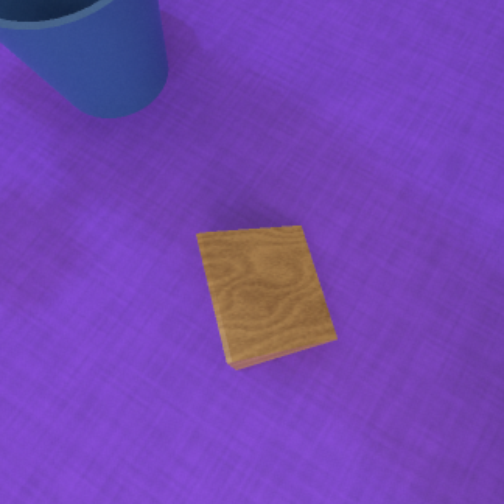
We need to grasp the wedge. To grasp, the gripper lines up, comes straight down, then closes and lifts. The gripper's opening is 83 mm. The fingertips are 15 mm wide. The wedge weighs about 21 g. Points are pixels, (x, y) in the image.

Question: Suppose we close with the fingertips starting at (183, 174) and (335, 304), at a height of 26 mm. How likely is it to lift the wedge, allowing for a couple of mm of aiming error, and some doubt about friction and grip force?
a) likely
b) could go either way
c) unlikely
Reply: c
